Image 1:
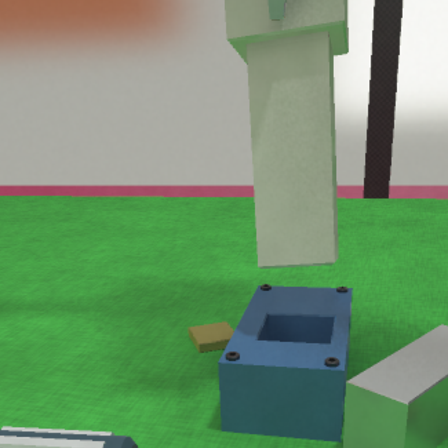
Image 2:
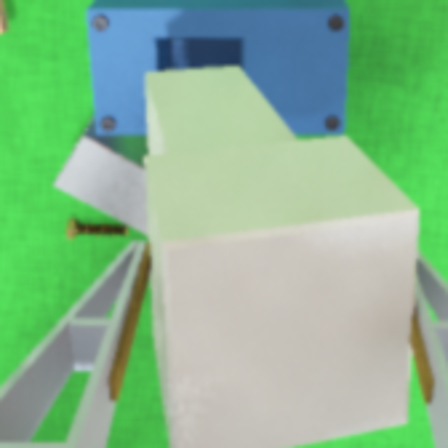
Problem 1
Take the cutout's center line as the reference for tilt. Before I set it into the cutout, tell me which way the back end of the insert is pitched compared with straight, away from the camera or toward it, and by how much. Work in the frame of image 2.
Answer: Toward the camera by 7°
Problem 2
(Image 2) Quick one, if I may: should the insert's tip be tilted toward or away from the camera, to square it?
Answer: Toward
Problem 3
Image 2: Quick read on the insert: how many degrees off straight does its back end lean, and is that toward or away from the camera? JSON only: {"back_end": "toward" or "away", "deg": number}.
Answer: {"back_end": "toward", "deg": 7}
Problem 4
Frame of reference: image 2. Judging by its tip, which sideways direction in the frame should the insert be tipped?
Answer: Right
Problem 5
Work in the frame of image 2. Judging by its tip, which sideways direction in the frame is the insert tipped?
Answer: Left
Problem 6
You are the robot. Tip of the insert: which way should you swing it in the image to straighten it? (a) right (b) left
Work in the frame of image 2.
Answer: a
